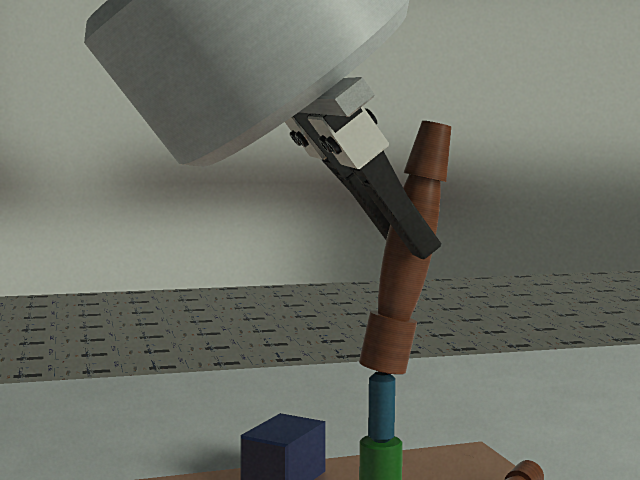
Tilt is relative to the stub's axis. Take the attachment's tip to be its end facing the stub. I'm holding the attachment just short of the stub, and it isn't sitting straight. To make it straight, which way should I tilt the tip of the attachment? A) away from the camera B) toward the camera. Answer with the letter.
A

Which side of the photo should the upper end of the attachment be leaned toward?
The left.
